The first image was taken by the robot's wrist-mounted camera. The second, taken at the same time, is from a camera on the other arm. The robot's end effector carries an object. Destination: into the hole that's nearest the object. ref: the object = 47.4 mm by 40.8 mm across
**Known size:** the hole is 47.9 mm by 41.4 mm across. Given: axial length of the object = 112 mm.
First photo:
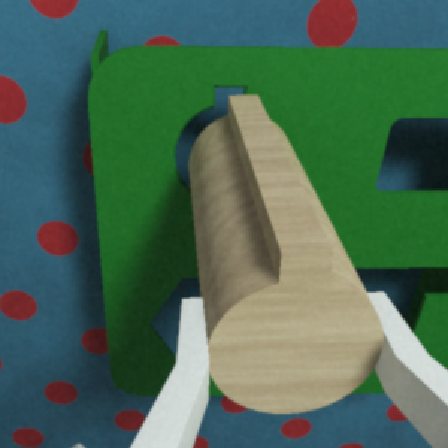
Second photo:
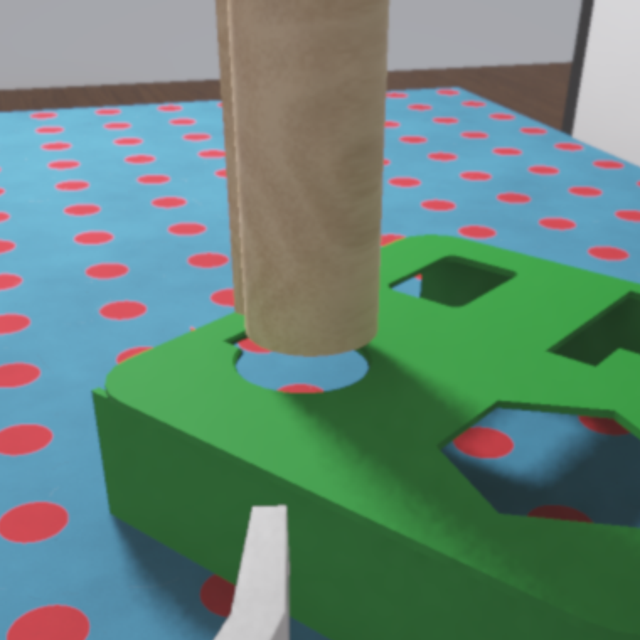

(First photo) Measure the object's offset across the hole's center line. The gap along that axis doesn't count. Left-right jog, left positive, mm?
4.8 mm
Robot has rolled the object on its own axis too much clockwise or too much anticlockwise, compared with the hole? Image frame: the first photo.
anticlockwise
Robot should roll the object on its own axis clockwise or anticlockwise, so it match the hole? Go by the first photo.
clockwise
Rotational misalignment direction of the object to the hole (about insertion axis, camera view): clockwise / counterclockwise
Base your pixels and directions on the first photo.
counterclockwise
